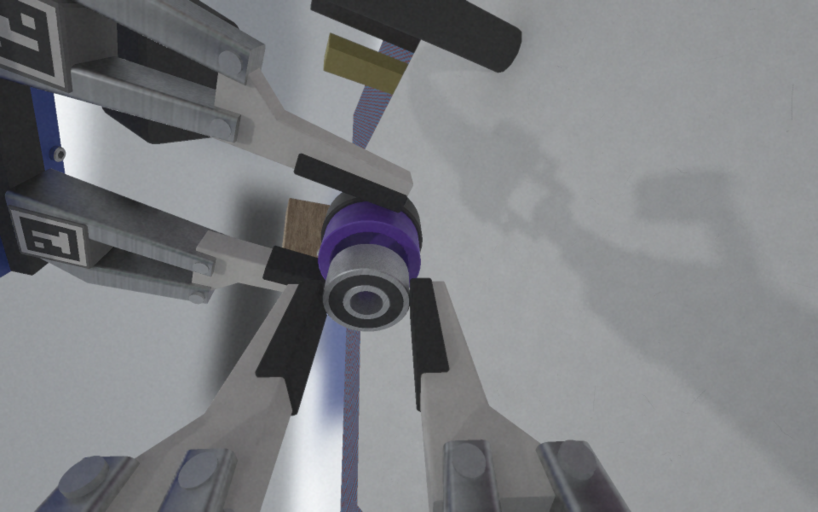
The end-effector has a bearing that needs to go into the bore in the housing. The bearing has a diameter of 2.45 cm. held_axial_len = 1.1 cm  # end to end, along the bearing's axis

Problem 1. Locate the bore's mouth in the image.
(369, 265)

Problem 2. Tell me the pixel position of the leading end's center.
(368, 276)

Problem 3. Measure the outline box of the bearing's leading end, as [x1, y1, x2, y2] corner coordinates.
[328, 243, 408, 304]

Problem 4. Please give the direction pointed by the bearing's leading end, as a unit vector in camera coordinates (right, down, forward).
[-0.03, -0.59, 0.81]

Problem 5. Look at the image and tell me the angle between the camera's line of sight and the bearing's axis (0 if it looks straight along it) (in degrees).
41°

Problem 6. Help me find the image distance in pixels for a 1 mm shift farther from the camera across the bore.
2.4

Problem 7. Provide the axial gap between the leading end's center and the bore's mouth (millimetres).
5.5 mm

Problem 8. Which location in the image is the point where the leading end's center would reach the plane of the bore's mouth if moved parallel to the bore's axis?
(370, 265)

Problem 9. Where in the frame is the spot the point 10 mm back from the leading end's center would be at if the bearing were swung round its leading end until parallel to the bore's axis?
(366, 299)
